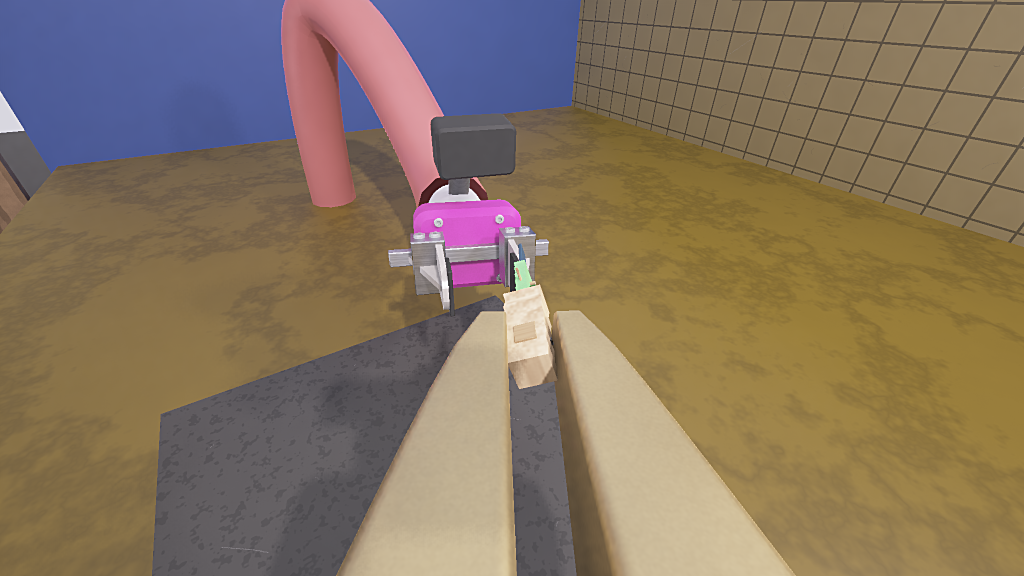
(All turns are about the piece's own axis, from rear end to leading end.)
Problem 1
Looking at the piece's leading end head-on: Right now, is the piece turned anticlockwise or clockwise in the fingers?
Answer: Clockwise
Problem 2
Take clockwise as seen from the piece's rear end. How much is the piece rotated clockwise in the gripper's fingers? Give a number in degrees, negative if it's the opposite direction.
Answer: -17.8
